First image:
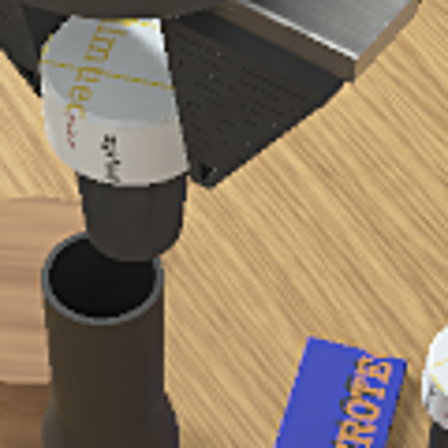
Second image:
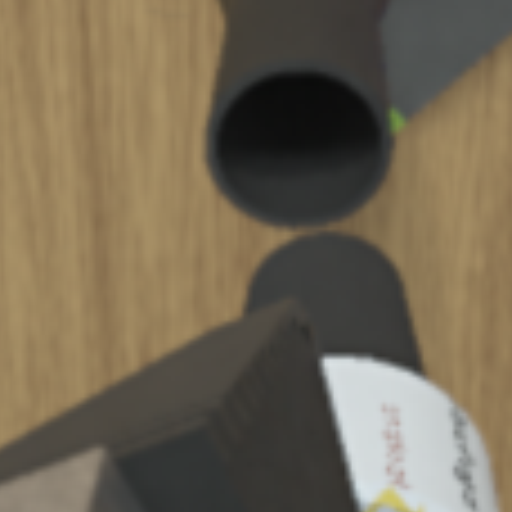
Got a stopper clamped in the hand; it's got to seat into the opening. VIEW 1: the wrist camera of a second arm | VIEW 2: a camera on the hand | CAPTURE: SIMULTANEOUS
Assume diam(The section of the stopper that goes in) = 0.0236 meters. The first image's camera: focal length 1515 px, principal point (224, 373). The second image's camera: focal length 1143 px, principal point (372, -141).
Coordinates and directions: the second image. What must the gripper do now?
Shift the stopper 3.8 mm left and 8.1 mm closer to the camera. Then slide it straight in.

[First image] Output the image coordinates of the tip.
(133, 224)

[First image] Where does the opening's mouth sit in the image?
(102, 275)

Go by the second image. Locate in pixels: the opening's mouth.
(299, 146)

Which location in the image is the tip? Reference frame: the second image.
(326, 301)

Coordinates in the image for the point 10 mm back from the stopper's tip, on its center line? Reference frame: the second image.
(326, 357)

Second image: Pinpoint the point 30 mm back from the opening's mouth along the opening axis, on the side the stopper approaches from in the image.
(295, 278)

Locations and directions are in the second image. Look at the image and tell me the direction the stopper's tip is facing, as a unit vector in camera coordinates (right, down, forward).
[-0.05, -0.28, 0.96]

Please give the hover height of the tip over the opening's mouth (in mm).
23.4 mm

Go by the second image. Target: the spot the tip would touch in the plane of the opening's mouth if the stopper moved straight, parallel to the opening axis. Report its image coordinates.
(325, 196)

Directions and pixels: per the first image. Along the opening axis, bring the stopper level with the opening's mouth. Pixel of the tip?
(135, 294)
